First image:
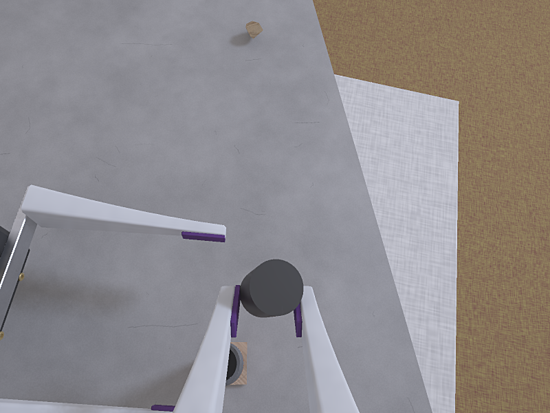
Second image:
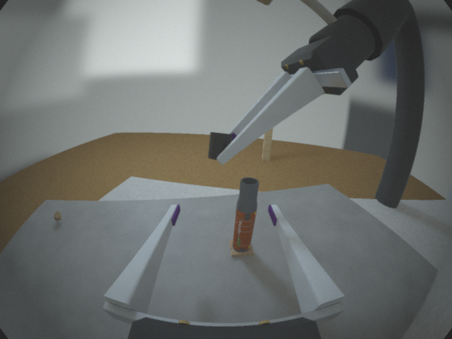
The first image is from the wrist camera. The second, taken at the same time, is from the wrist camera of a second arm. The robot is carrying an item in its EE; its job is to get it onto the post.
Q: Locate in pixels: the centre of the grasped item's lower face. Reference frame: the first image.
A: (263, 292)
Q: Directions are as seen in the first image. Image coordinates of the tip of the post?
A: (220, 363)
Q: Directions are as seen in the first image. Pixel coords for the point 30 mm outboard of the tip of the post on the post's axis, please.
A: (216, 364)
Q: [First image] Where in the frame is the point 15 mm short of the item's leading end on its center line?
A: (270, 289)
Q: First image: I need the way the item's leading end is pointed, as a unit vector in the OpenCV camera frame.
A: [-0.23, 0.30, 0.92]
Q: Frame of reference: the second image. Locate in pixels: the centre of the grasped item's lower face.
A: (218, 158)
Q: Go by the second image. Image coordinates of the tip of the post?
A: (249, 181)
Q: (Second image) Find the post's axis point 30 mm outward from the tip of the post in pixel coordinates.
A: (253, 151)
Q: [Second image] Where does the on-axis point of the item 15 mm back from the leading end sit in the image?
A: (220, 144)
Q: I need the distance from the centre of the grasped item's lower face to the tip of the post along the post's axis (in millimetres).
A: 16
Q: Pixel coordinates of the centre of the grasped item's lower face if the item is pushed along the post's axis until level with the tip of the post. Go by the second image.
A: (218, 173)
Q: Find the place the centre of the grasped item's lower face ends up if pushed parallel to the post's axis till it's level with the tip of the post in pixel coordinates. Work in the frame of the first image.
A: (261, 298)
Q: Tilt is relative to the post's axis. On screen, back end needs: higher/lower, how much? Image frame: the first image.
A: Higher, 4°
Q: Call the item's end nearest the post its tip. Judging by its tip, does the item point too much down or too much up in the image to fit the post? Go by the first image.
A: up
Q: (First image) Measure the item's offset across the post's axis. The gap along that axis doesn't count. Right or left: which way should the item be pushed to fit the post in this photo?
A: It should be pushed to the left.
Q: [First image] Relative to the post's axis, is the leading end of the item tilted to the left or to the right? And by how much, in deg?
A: 9 degrees left
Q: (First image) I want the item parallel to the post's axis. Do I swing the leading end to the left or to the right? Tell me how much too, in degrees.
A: 9 degrees right
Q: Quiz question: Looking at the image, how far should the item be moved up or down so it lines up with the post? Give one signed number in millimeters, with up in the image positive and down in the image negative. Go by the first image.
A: -30 mm
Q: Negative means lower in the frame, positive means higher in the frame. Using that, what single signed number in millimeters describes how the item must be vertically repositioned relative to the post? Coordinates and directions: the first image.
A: -30 mm
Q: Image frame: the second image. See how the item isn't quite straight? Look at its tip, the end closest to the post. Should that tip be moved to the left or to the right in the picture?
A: Right
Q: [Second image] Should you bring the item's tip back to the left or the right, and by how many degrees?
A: The right, 3°
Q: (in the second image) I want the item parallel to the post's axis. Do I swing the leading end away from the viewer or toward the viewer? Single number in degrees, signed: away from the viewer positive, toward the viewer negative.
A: 10
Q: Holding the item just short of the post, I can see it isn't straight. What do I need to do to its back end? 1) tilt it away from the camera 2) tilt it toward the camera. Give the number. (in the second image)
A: 2
